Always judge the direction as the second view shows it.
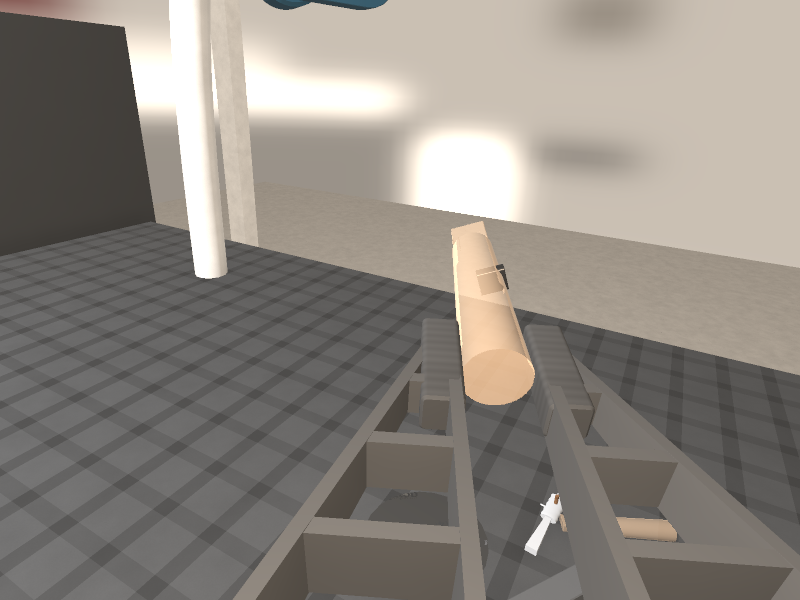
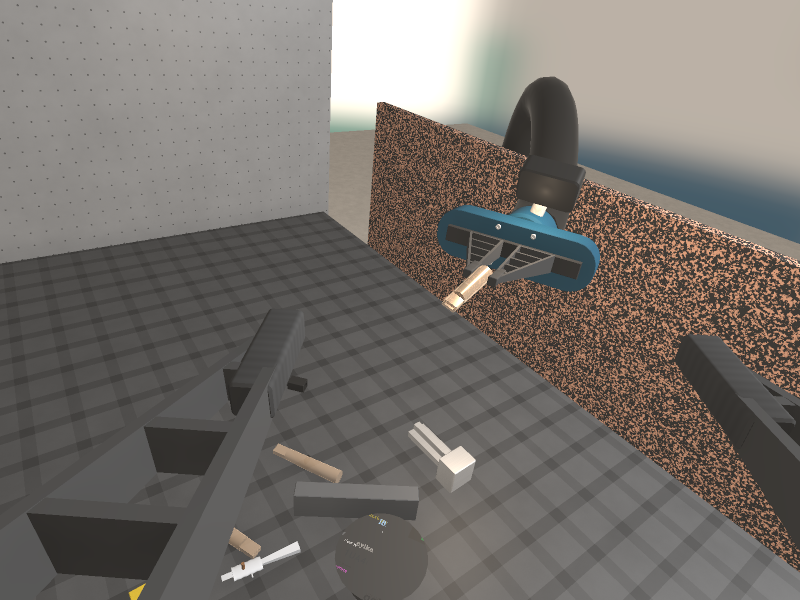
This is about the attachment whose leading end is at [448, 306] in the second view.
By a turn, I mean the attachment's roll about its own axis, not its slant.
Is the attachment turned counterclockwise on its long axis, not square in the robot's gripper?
No
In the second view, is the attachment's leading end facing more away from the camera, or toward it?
Toward
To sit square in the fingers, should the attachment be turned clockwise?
No
